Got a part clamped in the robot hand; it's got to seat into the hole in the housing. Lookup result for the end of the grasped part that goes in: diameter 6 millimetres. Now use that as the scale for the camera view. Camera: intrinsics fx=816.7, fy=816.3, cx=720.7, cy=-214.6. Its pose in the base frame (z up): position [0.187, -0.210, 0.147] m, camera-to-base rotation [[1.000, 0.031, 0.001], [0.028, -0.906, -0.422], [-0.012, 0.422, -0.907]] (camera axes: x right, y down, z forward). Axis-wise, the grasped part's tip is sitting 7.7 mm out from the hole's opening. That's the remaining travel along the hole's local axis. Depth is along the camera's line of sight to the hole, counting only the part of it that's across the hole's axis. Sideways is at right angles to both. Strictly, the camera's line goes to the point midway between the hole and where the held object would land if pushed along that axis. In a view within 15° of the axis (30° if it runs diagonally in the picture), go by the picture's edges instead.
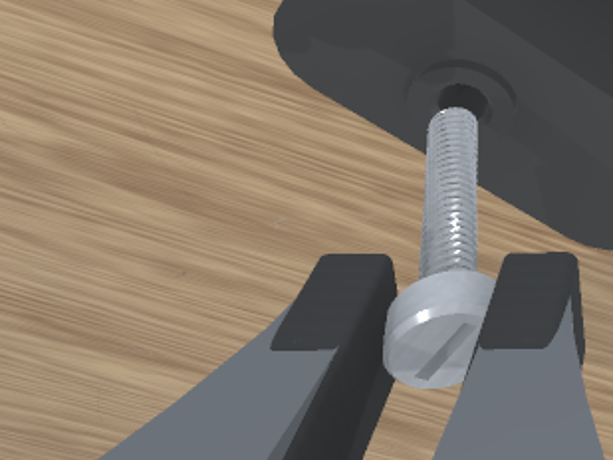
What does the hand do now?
Swing the part's rear end 14° left and 8° to the far side, pivoting on its leading end. Move the part 5.6 mm to the far side. Then slide it straight in.

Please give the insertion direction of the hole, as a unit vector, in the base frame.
[0.00, 0.00, -1.00]

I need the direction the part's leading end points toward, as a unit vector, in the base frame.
[-0.28, -0.04, -0.96]

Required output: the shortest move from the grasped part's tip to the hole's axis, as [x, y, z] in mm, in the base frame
[-1.9, -5.3, 0.0]

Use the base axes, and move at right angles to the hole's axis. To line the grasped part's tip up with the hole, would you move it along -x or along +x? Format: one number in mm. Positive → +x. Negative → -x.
-1.9
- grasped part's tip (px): (452, 124)
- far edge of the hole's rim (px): (454, 125)
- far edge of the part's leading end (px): (446, 142)
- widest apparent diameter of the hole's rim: 52 px
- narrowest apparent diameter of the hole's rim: 37 px
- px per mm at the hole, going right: 7.3
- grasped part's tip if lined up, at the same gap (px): (443, 153)
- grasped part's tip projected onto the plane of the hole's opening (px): (470, 79)
